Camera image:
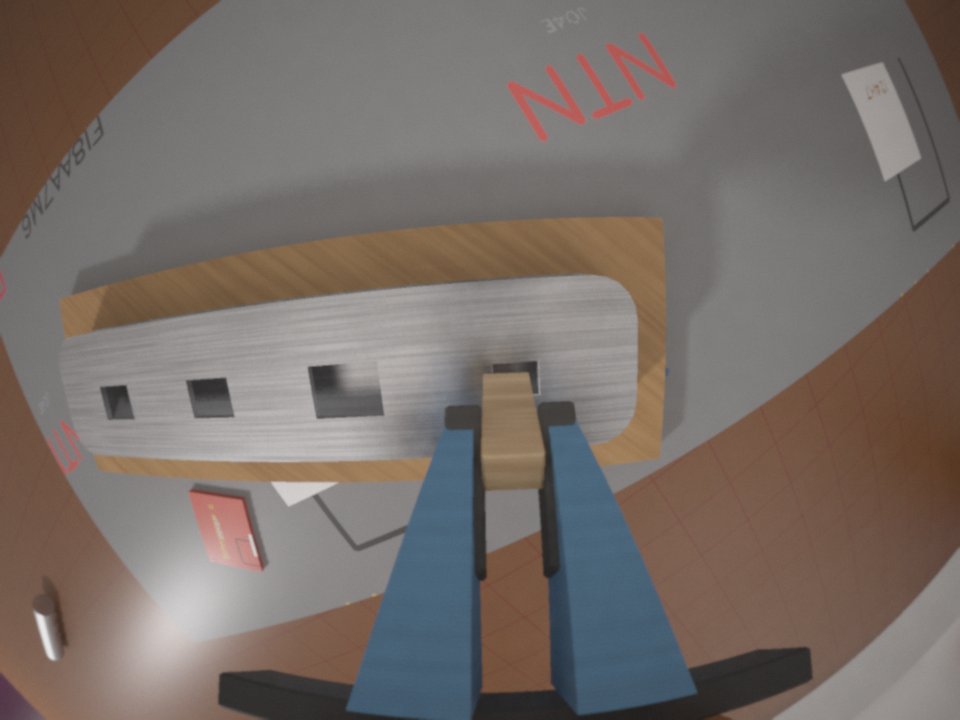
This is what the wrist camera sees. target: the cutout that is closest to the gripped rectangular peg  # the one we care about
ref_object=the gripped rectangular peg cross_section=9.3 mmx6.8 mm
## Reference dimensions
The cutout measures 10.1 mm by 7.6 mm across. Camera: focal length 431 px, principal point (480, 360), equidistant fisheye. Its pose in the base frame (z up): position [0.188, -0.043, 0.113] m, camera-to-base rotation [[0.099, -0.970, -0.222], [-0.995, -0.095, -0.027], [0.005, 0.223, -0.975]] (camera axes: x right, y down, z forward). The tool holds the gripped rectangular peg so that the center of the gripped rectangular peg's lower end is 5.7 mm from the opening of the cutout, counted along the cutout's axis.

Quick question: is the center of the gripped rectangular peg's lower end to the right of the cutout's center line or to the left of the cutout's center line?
Left
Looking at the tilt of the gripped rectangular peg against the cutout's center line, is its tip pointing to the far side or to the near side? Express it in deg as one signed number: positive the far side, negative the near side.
-8.8
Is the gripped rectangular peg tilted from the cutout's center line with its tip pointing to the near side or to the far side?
Near side
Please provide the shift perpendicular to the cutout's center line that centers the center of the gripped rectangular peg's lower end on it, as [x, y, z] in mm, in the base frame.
[0.4, -2.6, 0.0]
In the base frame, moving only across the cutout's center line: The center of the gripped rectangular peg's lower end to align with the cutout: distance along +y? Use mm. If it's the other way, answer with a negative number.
-2.6
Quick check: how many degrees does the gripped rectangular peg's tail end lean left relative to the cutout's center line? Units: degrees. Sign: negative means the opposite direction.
3.7
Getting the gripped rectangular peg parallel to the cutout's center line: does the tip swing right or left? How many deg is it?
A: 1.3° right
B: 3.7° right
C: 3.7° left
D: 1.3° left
C
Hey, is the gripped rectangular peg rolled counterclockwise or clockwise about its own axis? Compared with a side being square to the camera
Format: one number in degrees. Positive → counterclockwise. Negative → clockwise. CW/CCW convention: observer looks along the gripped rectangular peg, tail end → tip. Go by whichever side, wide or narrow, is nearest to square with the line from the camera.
-3.2
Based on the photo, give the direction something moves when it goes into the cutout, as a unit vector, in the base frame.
[0.00, 0.00, -1.00]
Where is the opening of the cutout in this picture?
(516, 379)
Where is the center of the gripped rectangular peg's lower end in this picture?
(506, 387)
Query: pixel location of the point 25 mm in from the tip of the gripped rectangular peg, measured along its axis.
(512, 456)
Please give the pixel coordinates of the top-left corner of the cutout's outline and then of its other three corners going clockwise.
(492, 364), (538, 361), (539, 394), (494, 397)
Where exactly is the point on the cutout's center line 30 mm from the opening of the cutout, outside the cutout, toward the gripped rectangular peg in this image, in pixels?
(532, 430)
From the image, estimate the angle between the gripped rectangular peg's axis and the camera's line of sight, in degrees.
26.1°
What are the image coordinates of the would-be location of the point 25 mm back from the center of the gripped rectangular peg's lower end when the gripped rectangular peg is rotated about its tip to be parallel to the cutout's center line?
(516, 433)
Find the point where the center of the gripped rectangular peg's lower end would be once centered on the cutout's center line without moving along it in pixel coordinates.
(518, 386)
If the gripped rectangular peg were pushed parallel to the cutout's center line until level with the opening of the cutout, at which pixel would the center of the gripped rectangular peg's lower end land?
(504, 380)
